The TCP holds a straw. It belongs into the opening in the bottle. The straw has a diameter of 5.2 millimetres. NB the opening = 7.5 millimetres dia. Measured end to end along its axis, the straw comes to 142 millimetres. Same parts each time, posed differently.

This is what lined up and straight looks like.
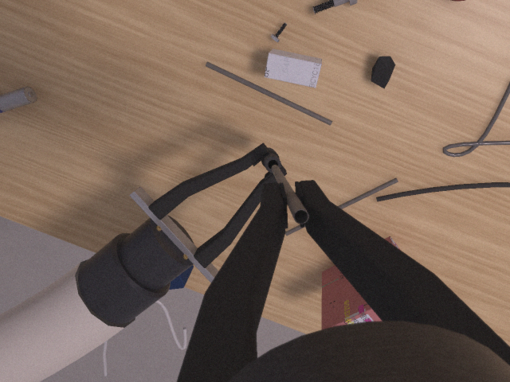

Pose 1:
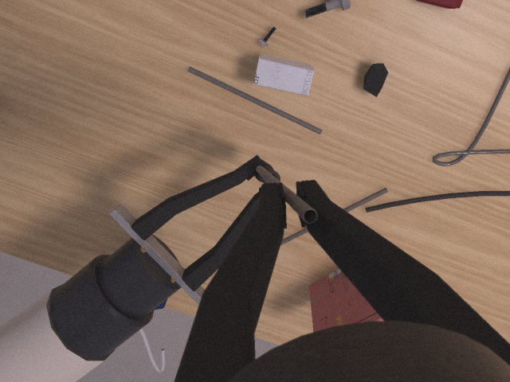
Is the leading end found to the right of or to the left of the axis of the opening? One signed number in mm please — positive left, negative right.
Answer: 8.3

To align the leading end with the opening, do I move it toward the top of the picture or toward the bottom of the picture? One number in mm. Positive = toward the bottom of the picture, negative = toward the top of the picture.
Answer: 7.2
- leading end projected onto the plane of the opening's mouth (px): [259, 169]
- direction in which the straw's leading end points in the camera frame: [-0.11, -0.17, 0.98]

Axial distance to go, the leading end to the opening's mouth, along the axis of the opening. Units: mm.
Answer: Hard to tell when looking along the axis: probably 0 to 17 mm. A side view would help.

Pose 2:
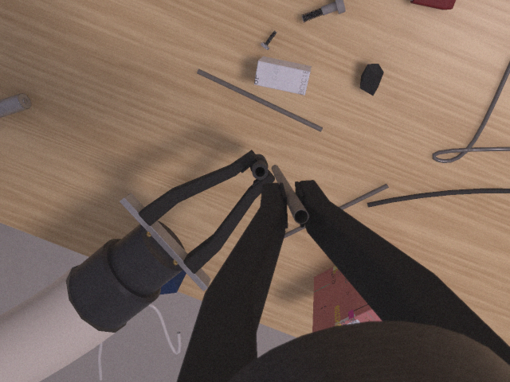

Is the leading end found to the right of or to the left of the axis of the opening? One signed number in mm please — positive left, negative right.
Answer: -9.8

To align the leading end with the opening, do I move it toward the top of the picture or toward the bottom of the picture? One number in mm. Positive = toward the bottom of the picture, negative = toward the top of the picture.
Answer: 5.6
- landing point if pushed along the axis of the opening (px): [272, 164]
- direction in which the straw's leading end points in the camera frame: [-0.01, -0.17, 0.99]

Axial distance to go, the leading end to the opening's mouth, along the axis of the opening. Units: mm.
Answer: Hard to tell when looking along the axis: probably 15 to 46 mm. A side view would help.

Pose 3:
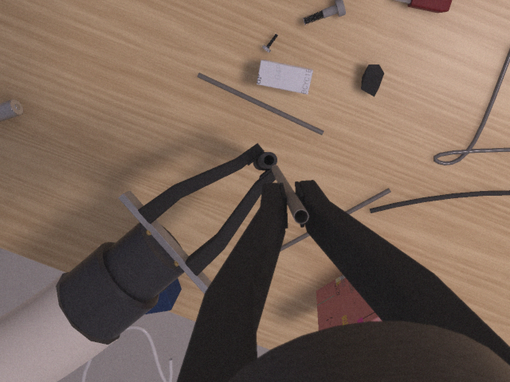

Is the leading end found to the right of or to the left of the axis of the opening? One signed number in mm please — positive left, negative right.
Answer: -2.6

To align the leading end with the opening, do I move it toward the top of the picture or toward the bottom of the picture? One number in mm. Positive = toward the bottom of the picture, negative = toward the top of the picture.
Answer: -6.1
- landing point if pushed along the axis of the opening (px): [272, 168]
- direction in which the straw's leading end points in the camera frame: [-0.01, -0.17, 0.99]

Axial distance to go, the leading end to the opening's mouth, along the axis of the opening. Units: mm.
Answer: Hard to tell when looking along the axis: probably 6 to 36 mm. A side view would help.
